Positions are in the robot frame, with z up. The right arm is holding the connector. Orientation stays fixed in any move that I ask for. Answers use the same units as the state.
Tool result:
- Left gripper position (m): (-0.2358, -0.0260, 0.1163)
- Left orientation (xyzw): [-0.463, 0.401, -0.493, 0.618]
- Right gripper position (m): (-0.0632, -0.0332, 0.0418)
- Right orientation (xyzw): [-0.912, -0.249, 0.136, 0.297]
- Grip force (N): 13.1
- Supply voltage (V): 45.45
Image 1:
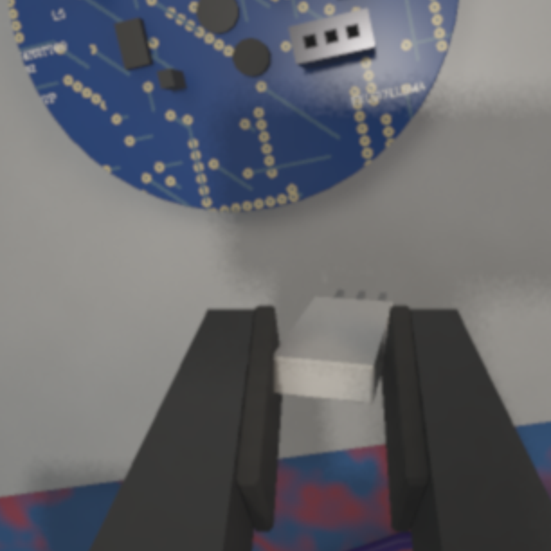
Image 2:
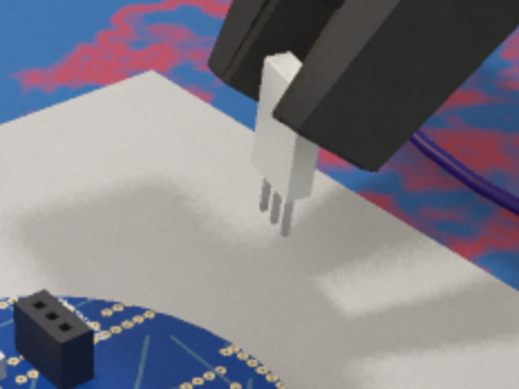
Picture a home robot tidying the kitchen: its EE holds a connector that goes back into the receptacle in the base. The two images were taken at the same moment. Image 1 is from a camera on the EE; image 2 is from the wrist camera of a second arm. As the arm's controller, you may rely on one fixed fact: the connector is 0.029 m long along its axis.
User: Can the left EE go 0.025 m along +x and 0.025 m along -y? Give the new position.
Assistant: (-0.2108, -0.0510, 0.1163)
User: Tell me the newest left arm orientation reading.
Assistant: [-0.463, 0.401, -0.493, 0.618]
